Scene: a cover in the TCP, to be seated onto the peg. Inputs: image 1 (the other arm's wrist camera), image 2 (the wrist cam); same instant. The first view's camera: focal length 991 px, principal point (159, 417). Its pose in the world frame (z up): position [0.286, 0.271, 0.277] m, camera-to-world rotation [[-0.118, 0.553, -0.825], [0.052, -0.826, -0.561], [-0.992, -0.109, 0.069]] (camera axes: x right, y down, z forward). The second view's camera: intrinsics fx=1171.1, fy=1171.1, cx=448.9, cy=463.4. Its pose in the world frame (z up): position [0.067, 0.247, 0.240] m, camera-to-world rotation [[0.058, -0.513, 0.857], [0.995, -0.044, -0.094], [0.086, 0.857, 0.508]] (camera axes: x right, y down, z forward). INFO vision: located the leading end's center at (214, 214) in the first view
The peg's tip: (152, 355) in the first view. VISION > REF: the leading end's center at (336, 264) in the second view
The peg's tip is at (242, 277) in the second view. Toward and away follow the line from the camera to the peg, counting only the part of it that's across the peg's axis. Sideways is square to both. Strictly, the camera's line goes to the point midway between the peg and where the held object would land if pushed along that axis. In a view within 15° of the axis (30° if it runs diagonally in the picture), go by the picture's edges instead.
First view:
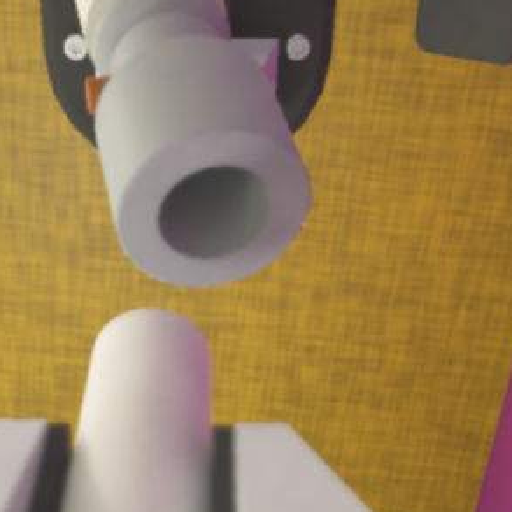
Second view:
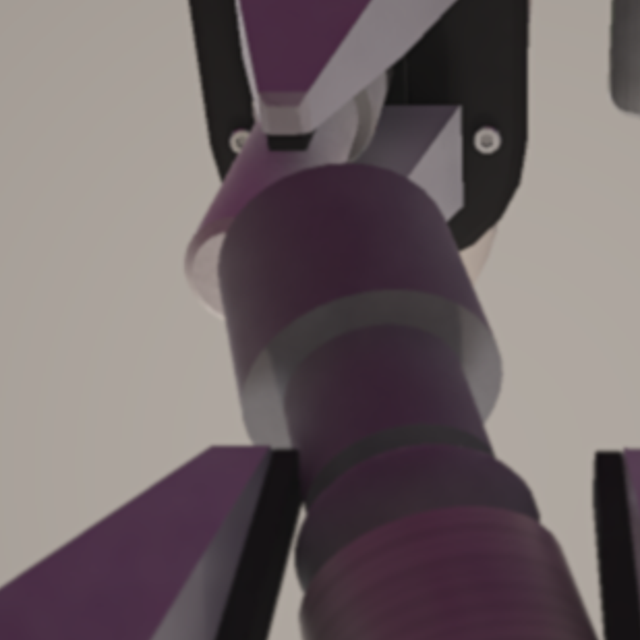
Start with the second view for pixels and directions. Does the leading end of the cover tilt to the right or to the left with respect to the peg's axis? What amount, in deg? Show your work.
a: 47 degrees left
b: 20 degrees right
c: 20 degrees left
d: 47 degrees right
Leading end at (336, 264)
30 mm back along its center line: (400, 481)
If it were straight, that would be at (286, 432)
The difference has a component of 127.3 px to the right
At about 12.43 px/mm, that's 127.3 / 12.43 = 10.2 mm
Its rear end leans asin(10.2 / 30) = 20° that way, so its leading end points to the left
Answer: c
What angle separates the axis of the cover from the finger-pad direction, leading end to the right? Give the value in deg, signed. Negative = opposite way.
-16
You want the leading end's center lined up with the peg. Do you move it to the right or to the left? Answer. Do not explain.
left
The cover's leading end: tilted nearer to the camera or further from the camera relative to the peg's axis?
nearer
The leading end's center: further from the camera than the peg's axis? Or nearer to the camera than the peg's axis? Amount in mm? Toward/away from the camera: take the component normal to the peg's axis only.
11.5 mm nearer
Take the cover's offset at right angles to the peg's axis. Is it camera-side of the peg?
Yes.
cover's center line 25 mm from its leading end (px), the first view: (177, 95)
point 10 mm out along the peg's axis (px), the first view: (156, 314)
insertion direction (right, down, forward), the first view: [-0.04, 0.56, -0.83]
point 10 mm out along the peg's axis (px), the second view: (223, 320)
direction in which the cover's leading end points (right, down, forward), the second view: [-0.24, -0.71, 0.66]
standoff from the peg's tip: 11.4 mm
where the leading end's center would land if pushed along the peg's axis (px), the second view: (350, 218)
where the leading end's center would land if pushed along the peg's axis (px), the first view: (215, 255)
